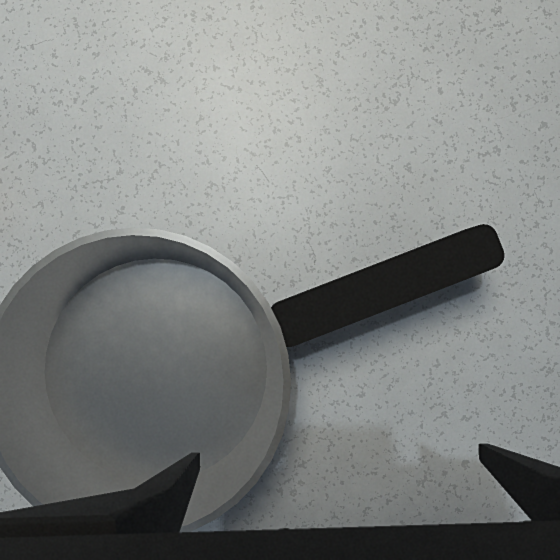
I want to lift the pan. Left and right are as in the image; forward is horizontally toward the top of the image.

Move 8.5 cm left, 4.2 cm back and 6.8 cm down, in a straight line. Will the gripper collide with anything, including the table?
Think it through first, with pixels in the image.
Path of the gripper's tip: (339, 455) to (140, 482)
Height above the table: 9.5 cm to 2.7 cm
After 10.4 cm, a finger hits the pan at (250, 482).
Answer: Yes.
